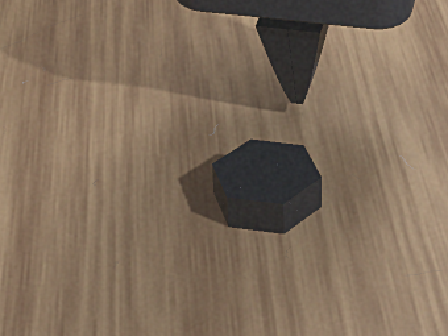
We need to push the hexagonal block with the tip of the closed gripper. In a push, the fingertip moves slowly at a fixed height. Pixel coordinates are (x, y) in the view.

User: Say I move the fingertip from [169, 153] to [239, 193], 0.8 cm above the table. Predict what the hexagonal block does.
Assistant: It slides, and turns counterclockwise by about 30° (seen from above).
